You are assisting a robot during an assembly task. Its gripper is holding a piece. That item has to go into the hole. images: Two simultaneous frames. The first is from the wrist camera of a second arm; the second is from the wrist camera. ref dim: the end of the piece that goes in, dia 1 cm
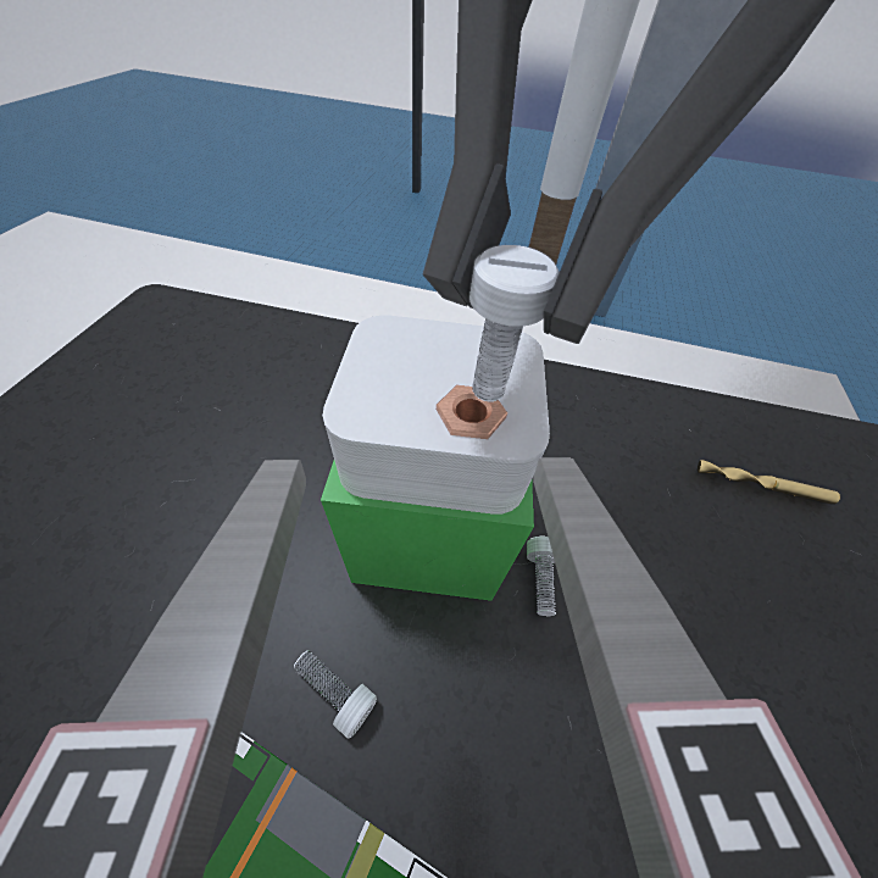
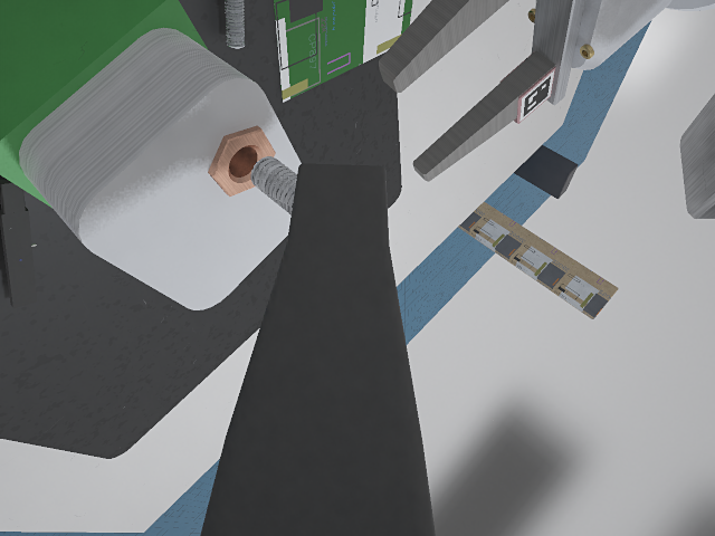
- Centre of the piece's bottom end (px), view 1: [488, 390]
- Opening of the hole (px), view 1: [472, 407]
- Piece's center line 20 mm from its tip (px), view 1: [500, 336]
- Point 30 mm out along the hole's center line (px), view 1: [486, 330]
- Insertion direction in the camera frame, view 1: [-0.06, 0.61, 0.79]
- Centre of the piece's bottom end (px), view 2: [263, 171]
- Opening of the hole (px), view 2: [246, 164]
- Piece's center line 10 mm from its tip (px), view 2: [286, 188]
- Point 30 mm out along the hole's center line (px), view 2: [313, 218]
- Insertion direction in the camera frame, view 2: [-0.71, -0.58, 0.40]
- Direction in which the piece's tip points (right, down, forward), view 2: [-0.71, -0.57, 0.41]
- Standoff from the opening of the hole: 9.6 mm
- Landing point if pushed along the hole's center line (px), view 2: [243, 154]
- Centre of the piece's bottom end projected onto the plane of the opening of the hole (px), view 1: [483, 411]

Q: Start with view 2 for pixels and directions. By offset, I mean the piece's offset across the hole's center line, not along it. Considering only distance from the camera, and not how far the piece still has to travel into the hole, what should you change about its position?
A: Move it farther from the camera

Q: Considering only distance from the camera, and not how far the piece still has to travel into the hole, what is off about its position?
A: It is too close to the camera

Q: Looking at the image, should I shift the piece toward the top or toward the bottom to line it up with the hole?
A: Shift it toward the bottom of the image.

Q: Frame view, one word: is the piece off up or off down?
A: up

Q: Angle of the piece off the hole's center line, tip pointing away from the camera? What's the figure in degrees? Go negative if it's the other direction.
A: +1

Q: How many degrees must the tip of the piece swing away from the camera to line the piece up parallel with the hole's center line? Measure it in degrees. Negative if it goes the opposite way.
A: -1
